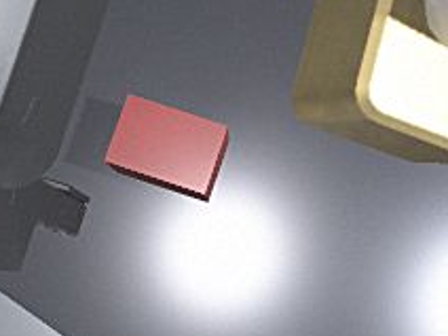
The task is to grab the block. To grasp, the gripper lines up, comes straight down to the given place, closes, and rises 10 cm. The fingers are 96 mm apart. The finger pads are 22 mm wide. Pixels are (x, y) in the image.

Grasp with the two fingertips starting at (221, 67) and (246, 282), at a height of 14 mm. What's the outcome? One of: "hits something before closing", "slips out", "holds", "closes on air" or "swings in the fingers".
slips out
